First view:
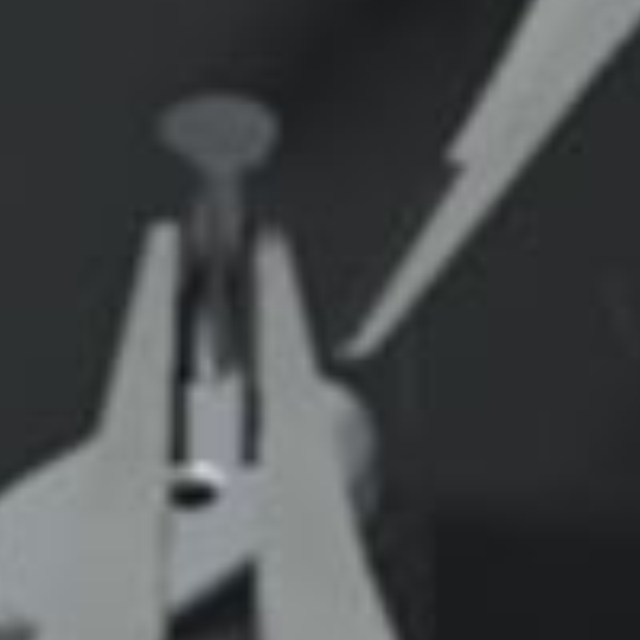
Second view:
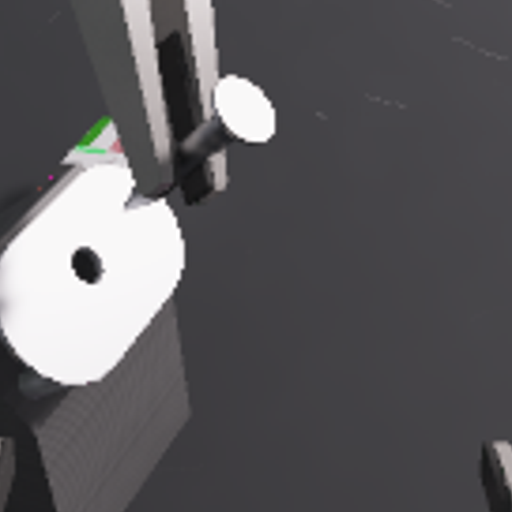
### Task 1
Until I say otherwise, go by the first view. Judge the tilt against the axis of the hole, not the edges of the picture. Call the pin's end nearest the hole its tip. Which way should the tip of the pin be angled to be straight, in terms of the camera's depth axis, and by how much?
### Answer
Toward the camera, 5°

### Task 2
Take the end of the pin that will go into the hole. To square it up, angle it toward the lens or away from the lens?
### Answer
Toward the lens

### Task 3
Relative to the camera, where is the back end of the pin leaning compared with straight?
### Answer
Toward the camera

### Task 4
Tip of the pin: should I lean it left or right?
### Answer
Right.

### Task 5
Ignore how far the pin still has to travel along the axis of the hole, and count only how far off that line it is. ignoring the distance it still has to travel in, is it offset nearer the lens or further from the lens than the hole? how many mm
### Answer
nearer the lens, 4 mm

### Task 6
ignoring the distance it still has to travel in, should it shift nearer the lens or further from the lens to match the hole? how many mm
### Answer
further from the lens, 4 mm

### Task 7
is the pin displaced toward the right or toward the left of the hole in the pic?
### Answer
toward the right
